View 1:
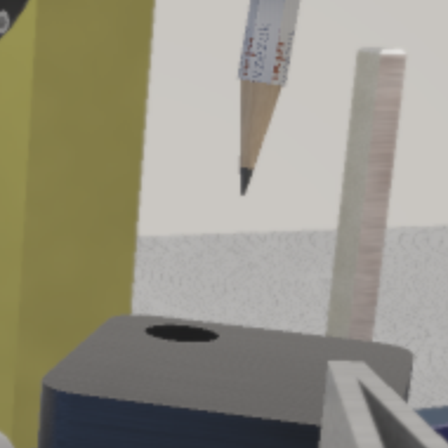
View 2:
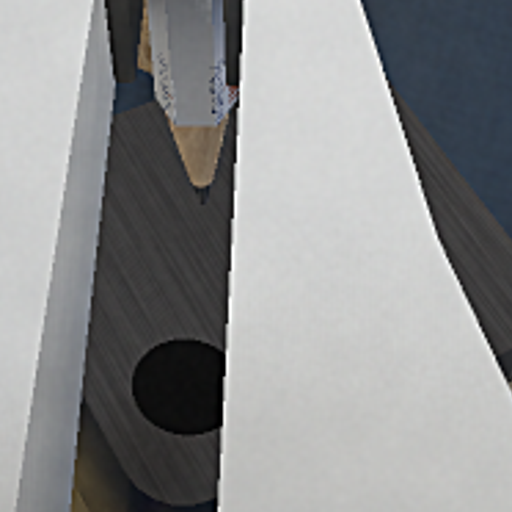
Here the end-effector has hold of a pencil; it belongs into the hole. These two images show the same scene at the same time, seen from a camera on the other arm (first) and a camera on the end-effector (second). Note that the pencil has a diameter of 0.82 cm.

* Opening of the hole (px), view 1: (181, 333)
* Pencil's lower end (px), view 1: (242, 195)
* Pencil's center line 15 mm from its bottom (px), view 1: (257, 105)
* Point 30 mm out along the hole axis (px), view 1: (196, 161)
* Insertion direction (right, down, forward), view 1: [-0.07, 0.96, 0.28]
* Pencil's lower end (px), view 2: (202, 201)
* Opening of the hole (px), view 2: (186, 386)
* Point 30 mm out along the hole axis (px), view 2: (207, 261)
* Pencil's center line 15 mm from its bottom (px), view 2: (198, 119)
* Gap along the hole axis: 25.7 mm
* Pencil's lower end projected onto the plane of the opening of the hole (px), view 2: (186, 312)
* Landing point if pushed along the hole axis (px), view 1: (228, 345)
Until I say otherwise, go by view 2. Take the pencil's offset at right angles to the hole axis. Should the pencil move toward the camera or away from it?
toward
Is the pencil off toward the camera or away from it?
away
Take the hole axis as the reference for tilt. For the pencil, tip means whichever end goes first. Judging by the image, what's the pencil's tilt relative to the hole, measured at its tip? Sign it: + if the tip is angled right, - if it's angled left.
6°
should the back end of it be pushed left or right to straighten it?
right
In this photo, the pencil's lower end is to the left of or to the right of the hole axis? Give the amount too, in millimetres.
1.4 mm left
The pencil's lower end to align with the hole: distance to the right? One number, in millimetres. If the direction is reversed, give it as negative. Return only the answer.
1.4
